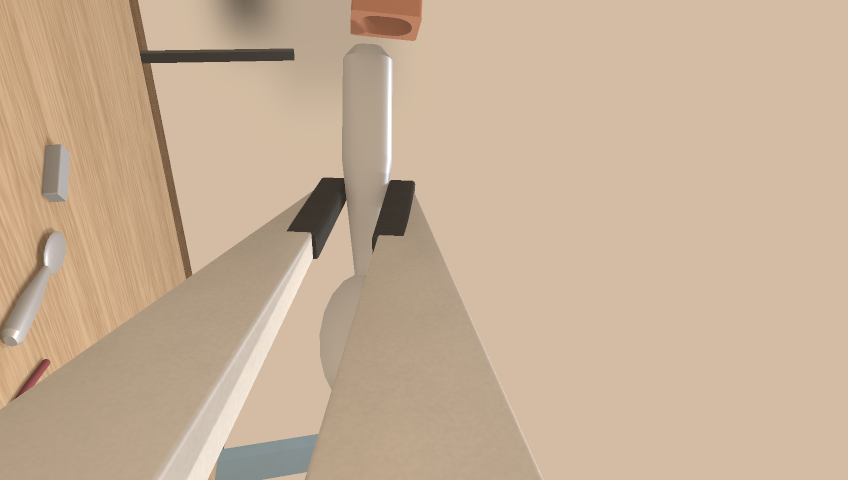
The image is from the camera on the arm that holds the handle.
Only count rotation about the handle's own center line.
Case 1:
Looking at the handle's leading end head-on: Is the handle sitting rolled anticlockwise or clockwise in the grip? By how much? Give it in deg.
Anticlockwise, 10 degrees

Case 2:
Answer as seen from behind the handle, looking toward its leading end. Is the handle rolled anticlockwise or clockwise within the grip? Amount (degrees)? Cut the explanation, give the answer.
Clockwise, 10 degrees

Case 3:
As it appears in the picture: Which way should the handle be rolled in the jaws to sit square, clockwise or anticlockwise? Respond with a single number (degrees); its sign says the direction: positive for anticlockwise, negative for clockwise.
10
